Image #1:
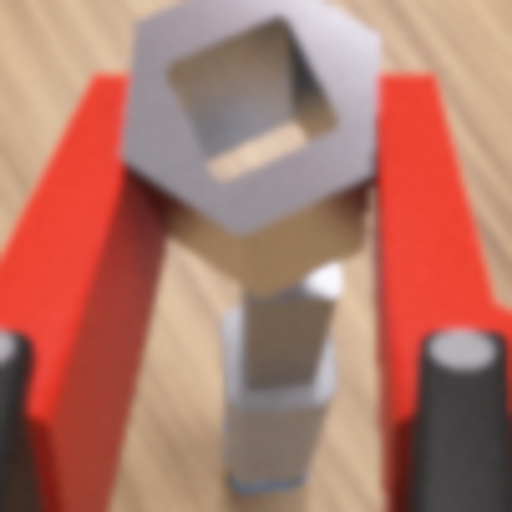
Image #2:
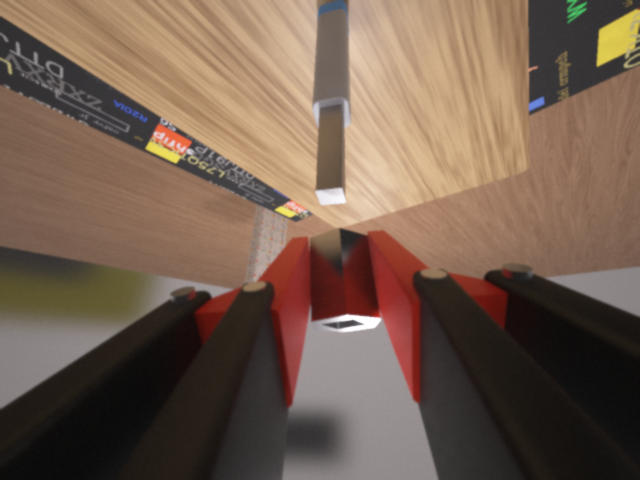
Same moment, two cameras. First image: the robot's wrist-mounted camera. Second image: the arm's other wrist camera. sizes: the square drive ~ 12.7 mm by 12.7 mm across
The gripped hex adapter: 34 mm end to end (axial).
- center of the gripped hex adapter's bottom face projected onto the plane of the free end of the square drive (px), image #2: [338, 196]

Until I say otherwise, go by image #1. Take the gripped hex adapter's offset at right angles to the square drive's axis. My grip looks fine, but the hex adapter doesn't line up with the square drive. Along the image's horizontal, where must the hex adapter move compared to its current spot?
To the right of it.

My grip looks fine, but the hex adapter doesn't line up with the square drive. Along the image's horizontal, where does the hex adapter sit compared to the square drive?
To the left of it.
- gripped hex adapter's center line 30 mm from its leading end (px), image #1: [254, 110]
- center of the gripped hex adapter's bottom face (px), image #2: [338, 244]
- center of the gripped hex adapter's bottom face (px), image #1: [271, 189]
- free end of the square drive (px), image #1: [290, 256]

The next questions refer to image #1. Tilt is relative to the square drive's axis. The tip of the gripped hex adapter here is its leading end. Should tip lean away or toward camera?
toward

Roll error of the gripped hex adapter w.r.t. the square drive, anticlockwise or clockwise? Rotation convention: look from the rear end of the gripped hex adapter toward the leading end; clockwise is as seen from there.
anticlockwise

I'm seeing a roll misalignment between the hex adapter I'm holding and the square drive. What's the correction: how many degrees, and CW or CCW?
19° CW

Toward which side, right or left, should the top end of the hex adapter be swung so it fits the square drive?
right

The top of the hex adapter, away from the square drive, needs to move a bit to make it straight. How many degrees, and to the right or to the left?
4° to the right
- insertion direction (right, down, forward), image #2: [0.03, -0.92, 0.40]
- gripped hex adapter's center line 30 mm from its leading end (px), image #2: [343, 313]
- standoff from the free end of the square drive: 24.6 mm
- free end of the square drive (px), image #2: [331, 196]
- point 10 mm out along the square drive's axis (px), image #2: [330, 215]
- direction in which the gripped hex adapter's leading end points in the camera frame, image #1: [0.00, 0.26, 0.97]
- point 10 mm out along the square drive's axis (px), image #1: [293, 232]
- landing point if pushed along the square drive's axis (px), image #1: [266, 254]
